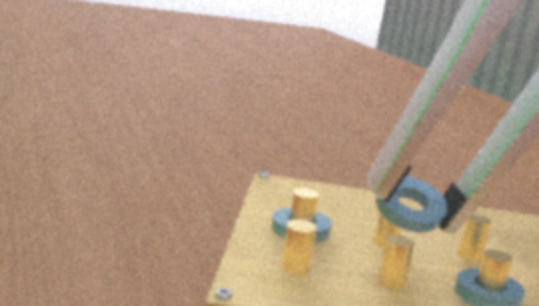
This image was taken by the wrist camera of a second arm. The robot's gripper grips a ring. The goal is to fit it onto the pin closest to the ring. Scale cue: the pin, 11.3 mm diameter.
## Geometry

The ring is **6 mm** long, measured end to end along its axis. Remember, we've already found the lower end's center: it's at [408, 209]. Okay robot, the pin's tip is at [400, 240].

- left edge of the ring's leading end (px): [375, 197]
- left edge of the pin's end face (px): [386, 237]
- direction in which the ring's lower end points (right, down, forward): [-0.24, 0.71, 0.66]
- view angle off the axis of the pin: 68.2°
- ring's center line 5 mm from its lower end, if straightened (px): [411, 197]
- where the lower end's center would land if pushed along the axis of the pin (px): [402, 235]
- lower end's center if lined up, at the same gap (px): [406, 214]
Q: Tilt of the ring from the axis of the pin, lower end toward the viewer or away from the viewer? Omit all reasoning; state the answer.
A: away
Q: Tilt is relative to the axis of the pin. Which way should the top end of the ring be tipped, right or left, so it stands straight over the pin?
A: It should be tipped left.
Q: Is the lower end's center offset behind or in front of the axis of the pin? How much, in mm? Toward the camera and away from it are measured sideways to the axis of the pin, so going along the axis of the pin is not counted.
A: 6.4 mm behind
